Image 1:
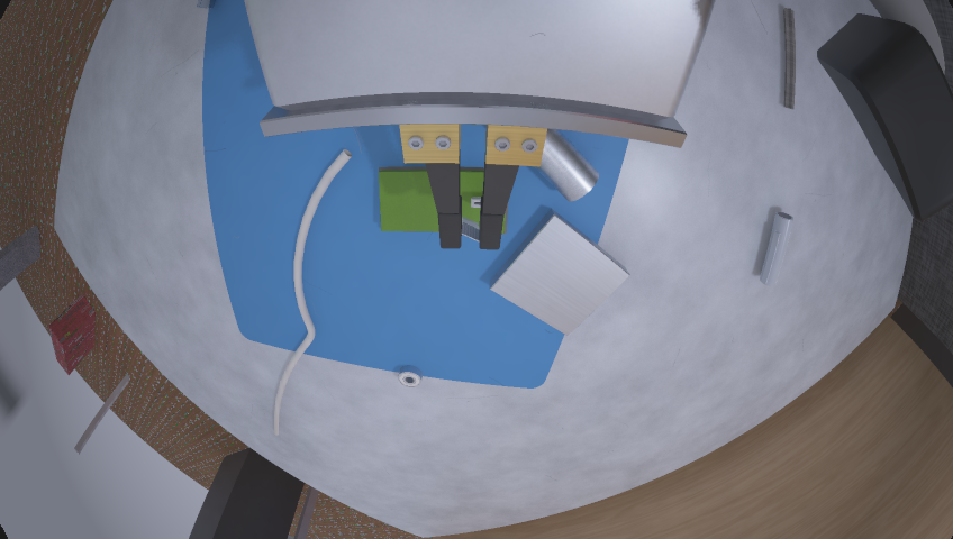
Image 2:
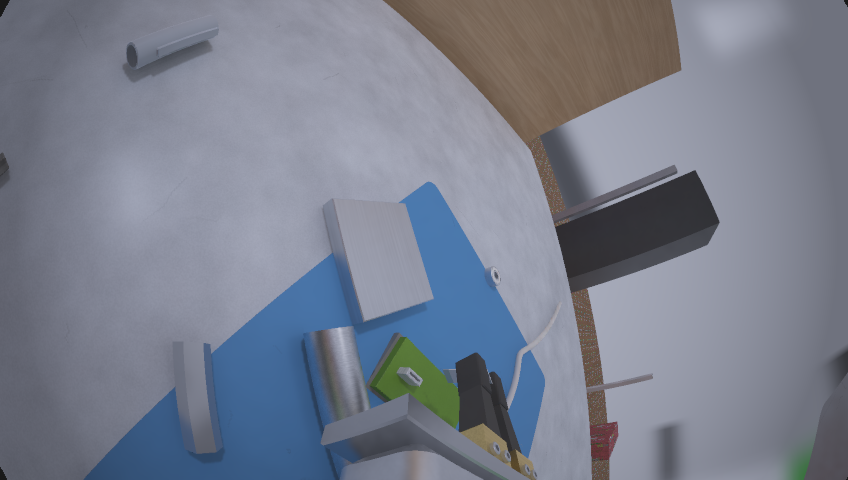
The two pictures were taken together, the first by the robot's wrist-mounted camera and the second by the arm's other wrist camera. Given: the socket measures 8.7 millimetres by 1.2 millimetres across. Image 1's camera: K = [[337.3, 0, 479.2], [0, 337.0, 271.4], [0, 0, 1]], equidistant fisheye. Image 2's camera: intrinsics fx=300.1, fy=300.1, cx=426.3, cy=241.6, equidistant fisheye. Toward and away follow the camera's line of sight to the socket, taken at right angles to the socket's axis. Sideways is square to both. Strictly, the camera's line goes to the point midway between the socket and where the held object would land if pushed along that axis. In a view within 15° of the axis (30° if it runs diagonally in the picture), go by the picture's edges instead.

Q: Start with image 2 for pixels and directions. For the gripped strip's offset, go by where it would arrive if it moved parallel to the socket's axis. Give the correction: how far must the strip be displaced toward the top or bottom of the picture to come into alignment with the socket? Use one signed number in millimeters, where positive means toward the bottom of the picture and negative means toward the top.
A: +2 mm
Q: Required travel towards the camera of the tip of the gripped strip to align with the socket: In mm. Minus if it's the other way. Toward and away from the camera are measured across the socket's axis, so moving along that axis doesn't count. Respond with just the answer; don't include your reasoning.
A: 8
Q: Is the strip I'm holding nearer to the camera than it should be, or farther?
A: It's farther than it should be.
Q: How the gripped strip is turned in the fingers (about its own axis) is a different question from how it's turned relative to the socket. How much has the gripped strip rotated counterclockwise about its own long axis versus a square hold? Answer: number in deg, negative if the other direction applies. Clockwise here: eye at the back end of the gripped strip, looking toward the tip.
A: -24.0
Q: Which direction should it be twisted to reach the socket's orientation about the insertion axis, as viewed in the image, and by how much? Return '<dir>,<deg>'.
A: counterclockwise,24.0
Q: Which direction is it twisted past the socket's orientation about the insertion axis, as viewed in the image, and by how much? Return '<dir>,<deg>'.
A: clockwise,24.0
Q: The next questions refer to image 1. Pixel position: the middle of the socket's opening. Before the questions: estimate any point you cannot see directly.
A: [483, 203]
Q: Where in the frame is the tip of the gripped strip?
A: [470, 220]
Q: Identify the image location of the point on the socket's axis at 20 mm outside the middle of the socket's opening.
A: [483, 212]
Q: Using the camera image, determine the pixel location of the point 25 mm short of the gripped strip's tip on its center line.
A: [470, 236]
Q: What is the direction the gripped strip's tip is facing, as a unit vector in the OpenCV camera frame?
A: [-0.02, -0.39, 0.92]
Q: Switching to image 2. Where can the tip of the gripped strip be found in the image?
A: [445, 375]
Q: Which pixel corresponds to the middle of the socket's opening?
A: [415, 377]
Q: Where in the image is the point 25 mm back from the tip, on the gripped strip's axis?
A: [486, 376]
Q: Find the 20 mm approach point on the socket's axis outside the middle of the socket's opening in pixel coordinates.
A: [444, 379]
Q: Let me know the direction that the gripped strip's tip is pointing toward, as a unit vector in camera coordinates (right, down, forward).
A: [-0.69, 0.28, 0.67]
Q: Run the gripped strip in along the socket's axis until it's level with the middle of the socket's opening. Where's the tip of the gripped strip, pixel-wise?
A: [426, 374]
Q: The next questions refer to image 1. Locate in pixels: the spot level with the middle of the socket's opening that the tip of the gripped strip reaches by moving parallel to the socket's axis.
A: [471, 214]
